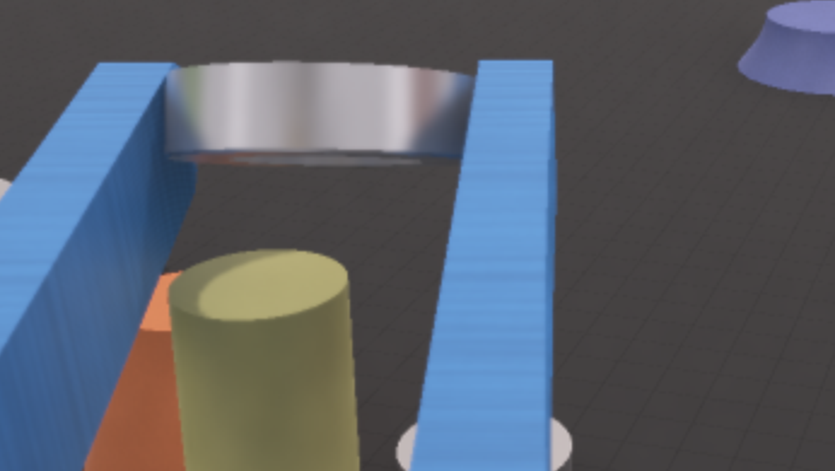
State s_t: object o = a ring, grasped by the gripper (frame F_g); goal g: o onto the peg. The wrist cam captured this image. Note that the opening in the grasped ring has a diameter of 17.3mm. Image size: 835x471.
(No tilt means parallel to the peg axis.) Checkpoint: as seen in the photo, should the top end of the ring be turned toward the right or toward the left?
left
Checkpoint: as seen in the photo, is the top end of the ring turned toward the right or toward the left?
right
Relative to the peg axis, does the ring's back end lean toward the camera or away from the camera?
Away
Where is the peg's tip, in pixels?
(258, 282)
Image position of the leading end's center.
(325, 160)
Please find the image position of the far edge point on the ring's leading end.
(317, 167)
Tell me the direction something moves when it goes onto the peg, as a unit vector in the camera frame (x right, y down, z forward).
[0.00, 0.95, 0.32]
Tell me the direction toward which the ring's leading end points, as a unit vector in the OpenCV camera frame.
[0.00, 1.00, -0.05]
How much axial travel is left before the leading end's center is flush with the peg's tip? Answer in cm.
1.10 cm
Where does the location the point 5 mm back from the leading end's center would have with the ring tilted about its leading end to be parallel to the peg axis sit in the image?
(322, 108)
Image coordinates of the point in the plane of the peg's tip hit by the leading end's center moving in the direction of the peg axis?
(332, 273)
